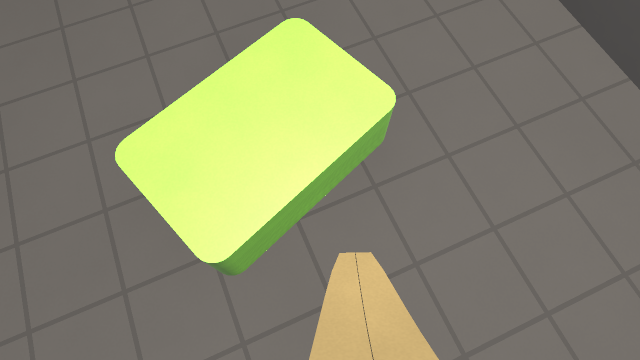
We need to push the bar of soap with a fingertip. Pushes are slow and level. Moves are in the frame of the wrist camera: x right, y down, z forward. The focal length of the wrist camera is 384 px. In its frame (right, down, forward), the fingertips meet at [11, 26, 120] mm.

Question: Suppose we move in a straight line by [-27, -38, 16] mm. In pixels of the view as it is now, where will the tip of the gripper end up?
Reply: [273, 146]

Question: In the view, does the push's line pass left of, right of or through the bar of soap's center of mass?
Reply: Through it

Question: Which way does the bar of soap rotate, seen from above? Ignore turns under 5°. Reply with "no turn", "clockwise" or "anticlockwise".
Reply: no turn

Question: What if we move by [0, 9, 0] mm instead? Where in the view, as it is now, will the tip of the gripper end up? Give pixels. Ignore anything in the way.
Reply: [354, 293]

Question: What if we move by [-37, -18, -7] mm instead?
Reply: [231, 209]

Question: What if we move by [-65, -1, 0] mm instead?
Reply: [148, 262]

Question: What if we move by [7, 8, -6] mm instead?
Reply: [380, 296]
